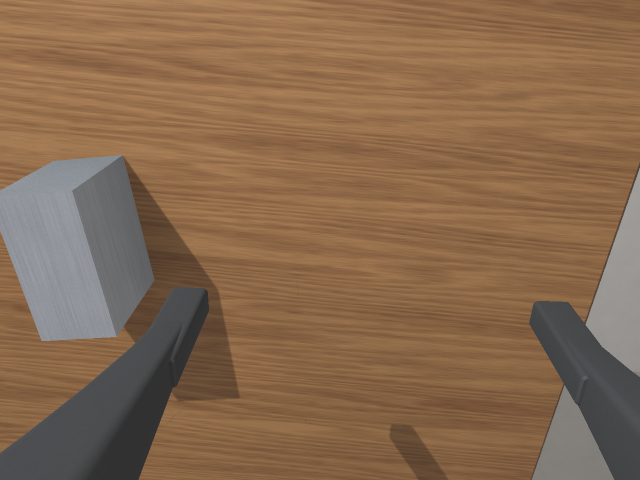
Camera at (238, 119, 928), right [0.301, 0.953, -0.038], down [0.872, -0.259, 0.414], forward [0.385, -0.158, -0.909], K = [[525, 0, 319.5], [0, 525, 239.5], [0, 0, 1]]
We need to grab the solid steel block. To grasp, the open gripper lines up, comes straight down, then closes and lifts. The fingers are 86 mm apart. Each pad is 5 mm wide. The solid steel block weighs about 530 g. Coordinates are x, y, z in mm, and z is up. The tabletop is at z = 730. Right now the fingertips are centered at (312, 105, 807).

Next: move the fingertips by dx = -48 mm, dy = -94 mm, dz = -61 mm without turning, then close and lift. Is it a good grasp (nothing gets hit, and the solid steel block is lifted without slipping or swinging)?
Yes
